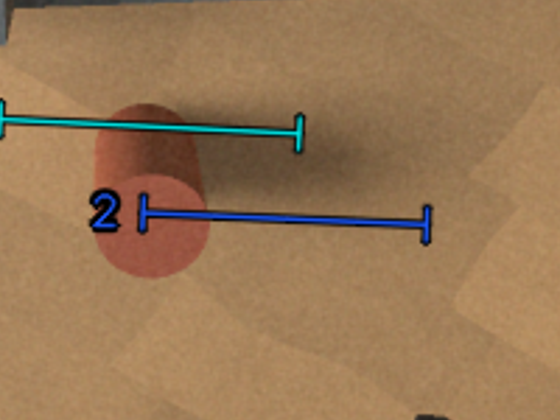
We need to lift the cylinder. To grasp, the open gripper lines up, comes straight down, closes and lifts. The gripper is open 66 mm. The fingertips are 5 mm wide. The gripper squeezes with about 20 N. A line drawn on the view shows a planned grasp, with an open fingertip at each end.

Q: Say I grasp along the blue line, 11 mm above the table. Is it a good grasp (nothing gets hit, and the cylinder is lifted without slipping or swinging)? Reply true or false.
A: false
